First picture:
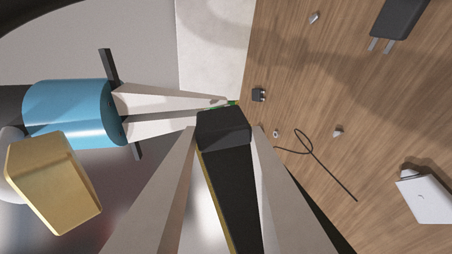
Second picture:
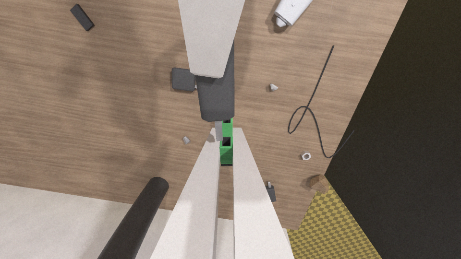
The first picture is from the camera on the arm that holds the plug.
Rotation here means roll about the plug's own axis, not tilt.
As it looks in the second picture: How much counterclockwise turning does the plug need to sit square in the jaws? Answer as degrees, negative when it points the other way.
-8

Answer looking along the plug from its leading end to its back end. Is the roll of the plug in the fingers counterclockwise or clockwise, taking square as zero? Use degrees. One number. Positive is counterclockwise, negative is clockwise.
-8
